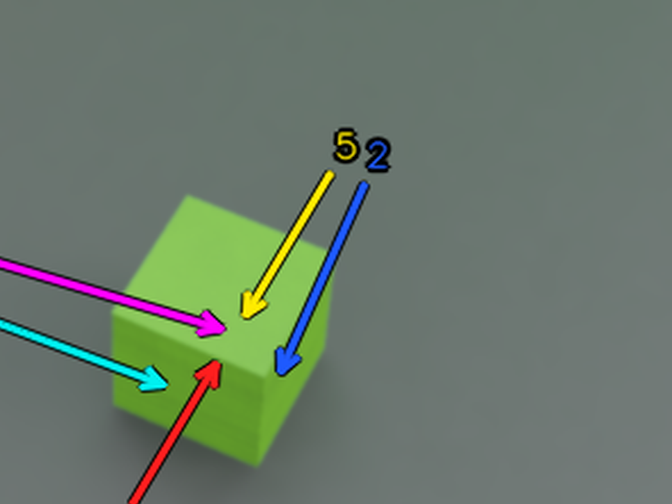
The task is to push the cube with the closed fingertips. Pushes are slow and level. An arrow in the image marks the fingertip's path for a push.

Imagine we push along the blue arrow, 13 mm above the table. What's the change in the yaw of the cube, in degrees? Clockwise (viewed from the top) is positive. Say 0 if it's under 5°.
41
